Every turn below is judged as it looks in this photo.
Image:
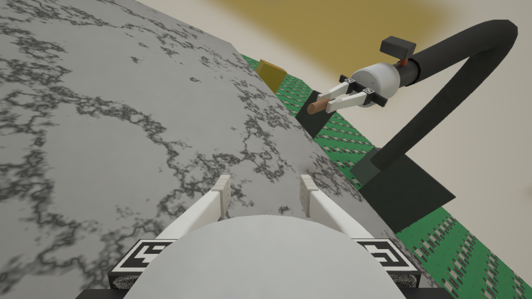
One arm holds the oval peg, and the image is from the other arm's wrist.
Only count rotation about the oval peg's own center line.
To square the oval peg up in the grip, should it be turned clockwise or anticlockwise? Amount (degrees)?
28° anticlockwise
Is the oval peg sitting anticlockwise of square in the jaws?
no
